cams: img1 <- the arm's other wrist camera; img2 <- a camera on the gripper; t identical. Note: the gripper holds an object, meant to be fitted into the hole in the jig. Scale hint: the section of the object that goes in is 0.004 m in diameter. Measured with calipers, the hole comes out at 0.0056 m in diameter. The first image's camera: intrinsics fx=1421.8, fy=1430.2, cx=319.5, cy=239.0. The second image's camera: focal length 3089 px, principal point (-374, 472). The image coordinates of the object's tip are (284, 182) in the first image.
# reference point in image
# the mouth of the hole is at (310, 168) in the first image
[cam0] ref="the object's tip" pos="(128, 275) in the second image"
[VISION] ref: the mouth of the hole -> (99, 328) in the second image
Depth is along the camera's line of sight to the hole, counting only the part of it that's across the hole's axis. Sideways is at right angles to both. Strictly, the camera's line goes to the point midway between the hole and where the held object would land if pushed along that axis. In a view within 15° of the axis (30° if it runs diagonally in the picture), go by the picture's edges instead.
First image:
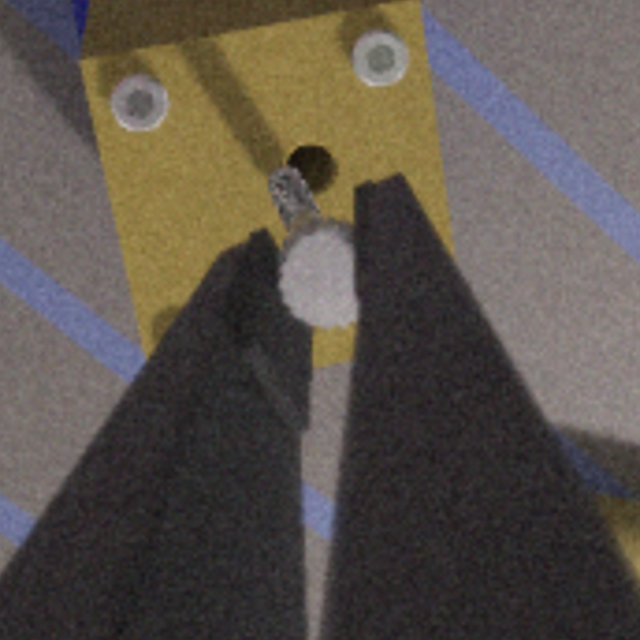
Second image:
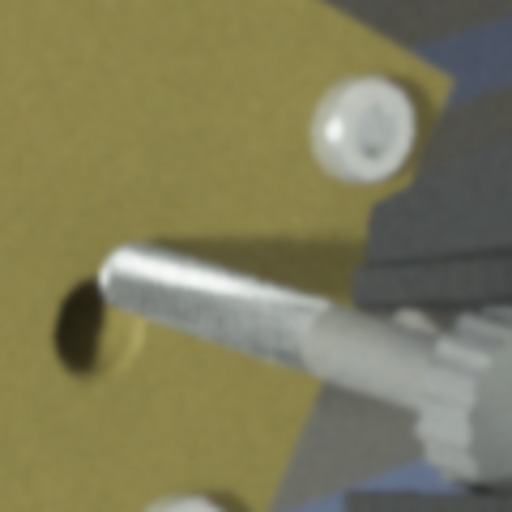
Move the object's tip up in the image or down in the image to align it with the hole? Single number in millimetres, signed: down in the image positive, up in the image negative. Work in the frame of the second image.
3.3
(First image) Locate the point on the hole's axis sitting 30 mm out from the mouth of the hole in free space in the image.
(348, 257)
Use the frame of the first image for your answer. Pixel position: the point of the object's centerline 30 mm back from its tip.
(326, 266)
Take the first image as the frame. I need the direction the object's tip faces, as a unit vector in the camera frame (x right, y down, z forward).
[-0.15, -0.29, 0.94]
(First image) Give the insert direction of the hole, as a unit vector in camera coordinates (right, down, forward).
[-0.12, -0.32, 0.94]
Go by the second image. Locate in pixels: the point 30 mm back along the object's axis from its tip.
(494, 394)
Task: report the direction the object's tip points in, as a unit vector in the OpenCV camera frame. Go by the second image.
[-0.45, -0.25, 0.86]
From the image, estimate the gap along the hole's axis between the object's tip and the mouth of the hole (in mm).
1.4 mm
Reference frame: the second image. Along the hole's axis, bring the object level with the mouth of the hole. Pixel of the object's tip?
(114, 272)
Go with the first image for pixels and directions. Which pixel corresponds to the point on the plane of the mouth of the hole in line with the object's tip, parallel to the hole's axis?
(283, 179)
